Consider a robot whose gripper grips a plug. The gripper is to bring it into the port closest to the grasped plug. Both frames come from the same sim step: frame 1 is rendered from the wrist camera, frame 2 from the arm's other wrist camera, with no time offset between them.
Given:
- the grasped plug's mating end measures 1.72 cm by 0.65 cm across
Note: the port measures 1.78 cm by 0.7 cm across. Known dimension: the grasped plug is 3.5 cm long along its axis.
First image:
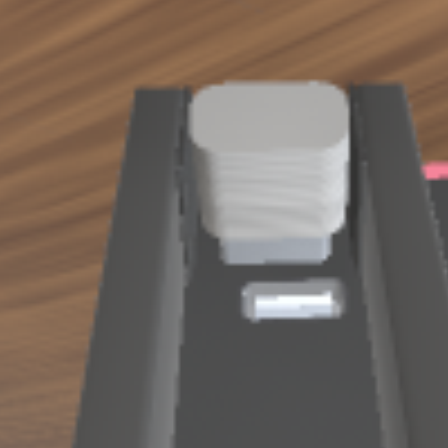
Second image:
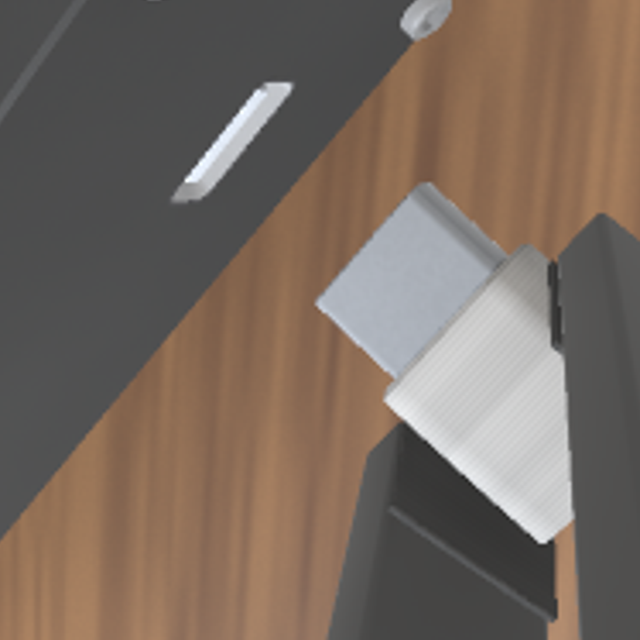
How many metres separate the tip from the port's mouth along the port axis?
0.0182 m
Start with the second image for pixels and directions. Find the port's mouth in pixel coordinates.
[231, 142]
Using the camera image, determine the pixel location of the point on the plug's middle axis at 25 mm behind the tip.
[545, 404]
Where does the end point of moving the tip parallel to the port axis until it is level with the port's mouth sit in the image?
[263, 122]
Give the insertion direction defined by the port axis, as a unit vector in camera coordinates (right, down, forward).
[-0.67, -0.66, 0.32]
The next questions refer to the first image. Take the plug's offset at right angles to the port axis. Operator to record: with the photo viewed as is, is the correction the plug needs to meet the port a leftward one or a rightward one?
Rightward
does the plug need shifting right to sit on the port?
yes
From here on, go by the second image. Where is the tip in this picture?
[370, 242]
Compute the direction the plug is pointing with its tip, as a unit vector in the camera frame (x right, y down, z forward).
[-0.73, -0.66, 0.16]
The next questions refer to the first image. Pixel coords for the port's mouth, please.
[293, 299]
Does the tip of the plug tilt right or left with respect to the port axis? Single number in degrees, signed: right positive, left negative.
1
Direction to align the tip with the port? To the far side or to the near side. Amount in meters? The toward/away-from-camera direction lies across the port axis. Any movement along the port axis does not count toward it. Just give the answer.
near side, 0.0030 m
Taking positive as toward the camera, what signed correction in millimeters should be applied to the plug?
+3.0 mm
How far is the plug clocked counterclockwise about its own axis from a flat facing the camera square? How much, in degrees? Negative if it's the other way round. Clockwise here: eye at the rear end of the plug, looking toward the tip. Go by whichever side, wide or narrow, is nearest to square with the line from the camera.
-1
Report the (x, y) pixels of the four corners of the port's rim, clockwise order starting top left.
[242, 283], [342, 279], [345, 315], [243, 319]
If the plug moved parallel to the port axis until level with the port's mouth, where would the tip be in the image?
[275, 284]
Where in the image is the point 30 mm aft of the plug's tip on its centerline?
[270, 136]
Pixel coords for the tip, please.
[274, 247]
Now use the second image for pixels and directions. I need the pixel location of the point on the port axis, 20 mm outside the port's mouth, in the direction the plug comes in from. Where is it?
[350, 277]
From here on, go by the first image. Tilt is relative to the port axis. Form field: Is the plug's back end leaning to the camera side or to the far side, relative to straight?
The back end leans 10° to the far side.
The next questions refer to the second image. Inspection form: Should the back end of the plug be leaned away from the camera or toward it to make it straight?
The back end should be leaned 9° toward the camera.
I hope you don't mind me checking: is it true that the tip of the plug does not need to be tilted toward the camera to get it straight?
Yes
